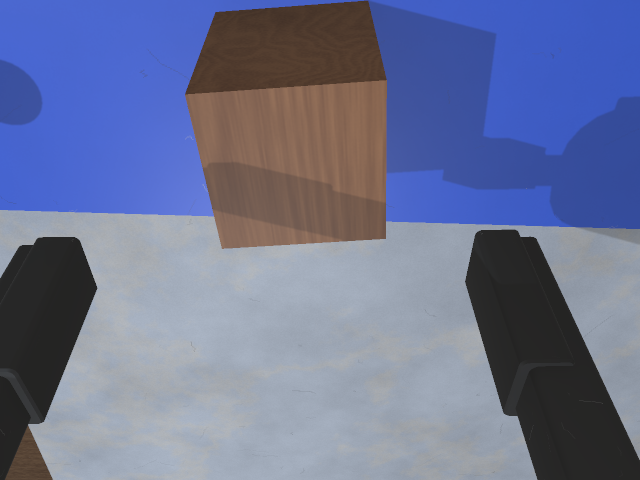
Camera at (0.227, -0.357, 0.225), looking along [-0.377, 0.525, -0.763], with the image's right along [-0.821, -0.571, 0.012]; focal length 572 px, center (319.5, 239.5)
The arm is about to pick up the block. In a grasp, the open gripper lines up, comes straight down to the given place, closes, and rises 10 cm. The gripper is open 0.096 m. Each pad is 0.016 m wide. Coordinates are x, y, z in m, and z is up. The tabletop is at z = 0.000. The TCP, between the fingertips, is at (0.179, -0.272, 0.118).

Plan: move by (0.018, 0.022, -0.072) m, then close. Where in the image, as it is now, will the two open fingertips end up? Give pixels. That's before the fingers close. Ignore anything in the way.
(77, 145) and (346, 140)

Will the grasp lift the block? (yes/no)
no
